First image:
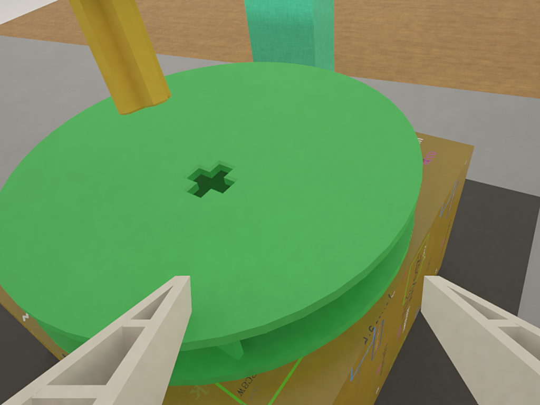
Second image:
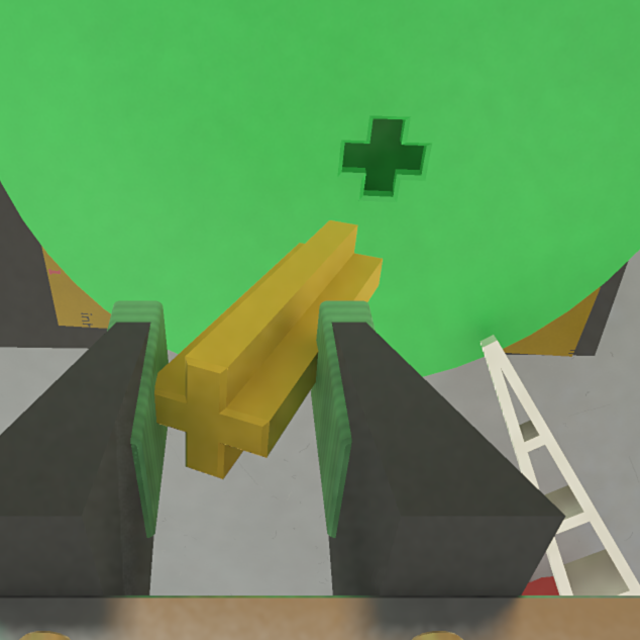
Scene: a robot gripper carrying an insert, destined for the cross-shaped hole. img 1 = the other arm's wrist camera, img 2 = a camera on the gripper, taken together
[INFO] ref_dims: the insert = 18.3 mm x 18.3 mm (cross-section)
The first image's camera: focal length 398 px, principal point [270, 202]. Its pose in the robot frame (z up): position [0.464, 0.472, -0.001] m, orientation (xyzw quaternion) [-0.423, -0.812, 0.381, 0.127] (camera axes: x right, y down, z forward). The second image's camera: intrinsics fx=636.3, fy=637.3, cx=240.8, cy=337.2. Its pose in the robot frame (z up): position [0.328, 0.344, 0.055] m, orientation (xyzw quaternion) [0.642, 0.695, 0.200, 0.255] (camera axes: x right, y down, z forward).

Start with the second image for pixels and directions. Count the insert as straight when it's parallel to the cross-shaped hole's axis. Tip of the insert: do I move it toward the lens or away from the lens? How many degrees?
Toward the lens, 13°
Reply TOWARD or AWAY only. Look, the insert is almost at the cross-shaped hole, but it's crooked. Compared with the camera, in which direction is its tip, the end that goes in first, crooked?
AWAY
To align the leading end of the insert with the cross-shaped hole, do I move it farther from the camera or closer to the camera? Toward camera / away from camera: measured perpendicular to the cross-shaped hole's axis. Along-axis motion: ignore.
Closer
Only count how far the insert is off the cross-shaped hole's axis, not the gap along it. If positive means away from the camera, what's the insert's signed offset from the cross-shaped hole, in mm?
+6.5 mm
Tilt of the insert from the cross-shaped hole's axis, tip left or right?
Right
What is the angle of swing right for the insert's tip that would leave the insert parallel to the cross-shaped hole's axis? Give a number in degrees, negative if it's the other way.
-16
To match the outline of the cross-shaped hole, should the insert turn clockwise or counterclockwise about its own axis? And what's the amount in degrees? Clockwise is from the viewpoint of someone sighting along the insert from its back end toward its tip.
0°
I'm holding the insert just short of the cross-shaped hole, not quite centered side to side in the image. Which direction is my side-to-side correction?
Rightward.
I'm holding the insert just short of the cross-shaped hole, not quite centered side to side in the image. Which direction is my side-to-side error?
Leftward.
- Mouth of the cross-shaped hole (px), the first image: [209, 178]
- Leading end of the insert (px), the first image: [146, 106]
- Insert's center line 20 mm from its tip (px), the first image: [122, 46]
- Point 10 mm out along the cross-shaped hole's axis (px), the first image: [204, 158]
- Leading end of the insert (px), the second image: [339, 262]
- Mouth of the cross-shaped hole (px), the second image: [383, 160]
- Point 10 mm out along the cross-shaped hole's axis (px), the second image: [387, 177]
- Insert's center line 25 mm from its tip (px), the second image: [300, 307]
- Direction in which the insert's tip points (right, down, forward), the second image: [0.41, -0.43, 0.81]
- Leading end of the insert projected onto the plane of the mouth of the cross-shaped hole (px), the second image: [336, 193]
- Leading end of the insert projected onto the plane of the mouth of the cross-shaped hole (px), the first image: [175, 183]
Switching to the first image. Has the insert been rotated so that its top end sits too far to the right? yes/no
no
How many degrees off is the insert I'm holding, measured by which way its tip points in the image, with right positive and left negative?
3°
